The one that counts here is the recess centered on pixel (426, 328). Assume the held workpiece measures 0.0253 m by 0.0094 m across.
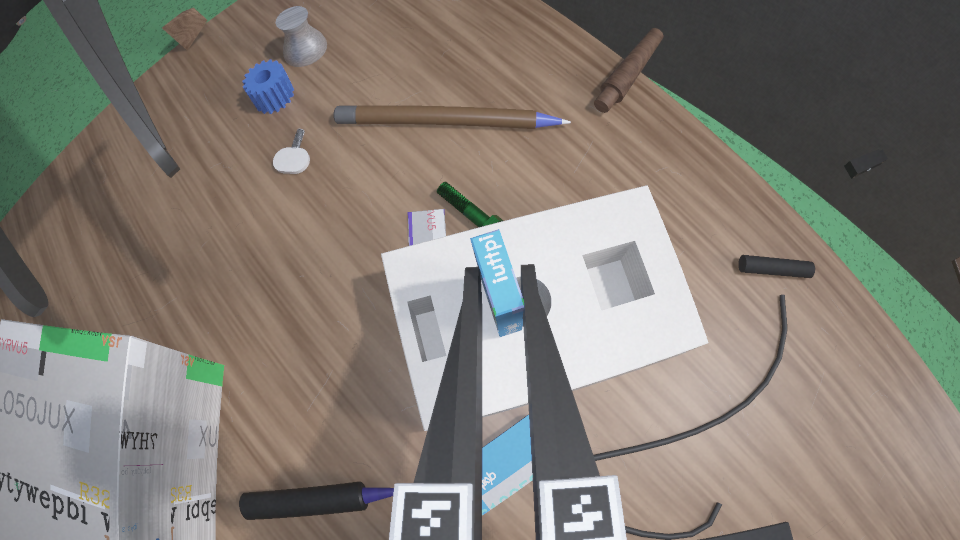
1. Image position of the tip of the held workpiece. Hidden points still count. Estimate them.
(501, 304)
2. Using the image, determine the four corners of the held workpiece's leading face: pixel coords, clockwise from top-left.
(482, 280), (501, 274), (520, 329), (500, 335)
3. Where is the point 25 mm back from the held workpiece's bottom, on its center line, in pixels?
(499, 292)
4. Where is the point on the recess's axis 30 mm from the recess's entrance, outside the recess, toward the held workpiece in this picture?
(416, 311)
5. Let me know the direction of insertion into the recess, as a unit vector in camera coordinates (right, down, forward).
[0.01, 0.30, 0.95]
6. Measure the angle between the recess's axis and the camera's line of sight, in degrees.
13
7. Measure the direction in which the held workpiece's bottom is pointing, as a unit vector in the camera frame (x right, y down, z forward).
[0.06, 0.24, 0.97]
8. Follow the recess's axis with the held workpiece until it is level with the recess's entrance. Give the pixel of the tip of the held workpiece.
(501, 305)
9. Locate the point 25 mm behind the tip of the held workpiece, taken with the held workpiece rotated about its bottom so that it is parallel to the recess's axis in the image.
(503, 288)
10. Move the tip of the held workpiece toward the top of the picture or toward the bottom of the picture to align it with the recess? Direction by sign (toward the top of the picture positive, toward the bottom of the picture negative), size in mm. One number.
-9.6
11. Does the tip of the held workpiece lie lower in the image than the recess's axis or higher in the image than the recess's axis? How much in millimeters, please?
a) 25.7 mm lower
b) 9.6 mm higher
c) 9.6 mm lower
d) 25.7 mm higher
b
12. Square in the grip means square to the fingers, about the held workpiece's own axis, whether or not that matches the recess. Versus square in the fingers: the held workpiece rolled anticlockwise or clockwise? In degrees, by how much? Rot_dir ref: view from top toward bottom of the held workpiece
15 degrees anticlockwise
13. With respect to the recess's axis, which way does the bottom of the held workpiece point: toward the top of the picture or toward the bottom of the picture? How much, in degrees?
4 degrees up
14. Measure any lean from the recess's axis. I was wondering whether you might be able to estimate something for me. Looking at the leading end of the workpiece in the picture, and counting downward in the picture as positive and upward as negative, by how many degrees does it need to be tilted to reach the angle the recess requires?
+4°
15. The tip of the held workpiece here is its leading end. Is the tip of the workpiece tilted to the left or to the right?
The tip is tilted to the right.
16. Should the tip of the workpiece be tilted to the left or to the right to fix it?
The tip should be tilted to the left.
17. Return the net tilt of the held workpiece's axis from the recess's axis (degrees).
5
